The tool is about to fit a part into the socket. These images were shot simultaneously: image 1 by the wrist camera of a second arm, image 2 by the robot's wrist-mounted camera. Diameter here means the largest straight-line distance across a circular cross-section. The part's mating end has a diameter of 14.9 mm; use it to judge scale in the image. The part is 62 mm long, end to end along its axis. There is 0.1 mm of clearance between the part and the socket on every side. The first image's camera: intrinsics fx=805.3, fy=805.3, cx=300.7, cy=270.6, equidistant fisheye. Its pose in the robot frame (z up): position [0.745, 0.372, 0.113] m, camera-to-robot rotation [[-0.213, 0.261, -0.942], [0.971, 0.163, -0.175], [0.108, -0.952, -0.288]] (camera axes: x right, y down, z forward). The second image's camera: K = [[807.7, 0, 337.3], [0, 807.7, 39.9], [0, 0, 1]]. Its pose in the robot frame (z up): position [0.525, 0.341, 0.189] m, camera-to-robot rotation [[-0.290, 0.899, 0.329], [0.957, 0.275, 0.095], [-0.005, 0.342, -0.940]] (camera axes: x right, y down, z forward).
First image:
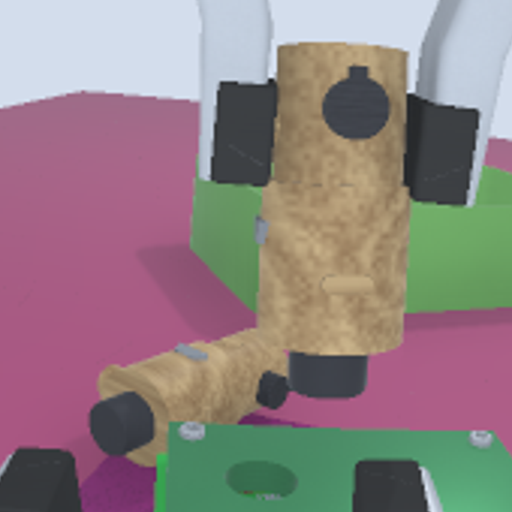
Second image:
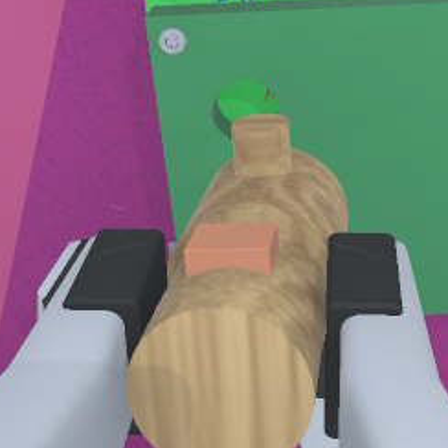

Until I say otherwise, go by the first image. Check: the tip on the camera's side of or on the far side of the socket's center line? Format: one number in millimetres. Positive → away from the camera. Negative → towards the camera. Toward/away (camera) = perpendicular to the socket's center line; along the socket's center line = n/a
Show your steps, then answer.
The first image: tip at (326, 387), socket at (261, 479)
The second image: tip at (282, 192), socket at (245, 112)
Let g be the gap along the axis, d the offset away from the first image's camera, and s the offset to the right in the first image
s ≈ 10.6 mm
In the first image it looks 18.3 mm out along the axis: 0.85 g + 0.53 d - 0.02 s = 18.3
In the second image it looks 13.5 mm out along the axis: 0.44 g - 0.89 d - 0.13 s = 13.5
Solving: g = 24.6 mm, d = -4.5 mm
Answer: -4.5
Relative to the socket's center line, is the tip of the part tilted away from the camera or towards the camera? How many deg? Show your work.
If it were straight, the part would be seen about 65° from end-on
It's seen about 72° from end-on
Its back end leans 72 - 65 = 7° away from the camera, so its tip points towards the camera
Answer: 7° towards
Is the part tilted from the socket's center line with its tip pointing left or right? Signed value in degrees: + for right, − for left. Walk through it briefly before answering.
Tip at (326, 387)
50 mm back along its center line: (340, 116)
If it were straight, that would be at (360, 119)
The difference has a component of 20.0 px left
At about 5.74 px/mm, that's 20.0 / 5.74 = 3.5 mm
Its back end leans asin(3.5 / 50) = 4° that way, so its tip points right
Answer: 4
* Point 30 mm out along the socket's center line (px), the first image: (275, 345)
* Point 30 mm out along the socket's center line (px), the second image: (227, 179)
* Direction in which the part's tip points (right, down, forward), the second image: [0.06, -0.22, 0.97]
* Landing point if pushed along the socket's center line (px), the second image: (290, 136)
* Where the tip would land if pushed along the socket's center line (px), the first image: (311, 497)
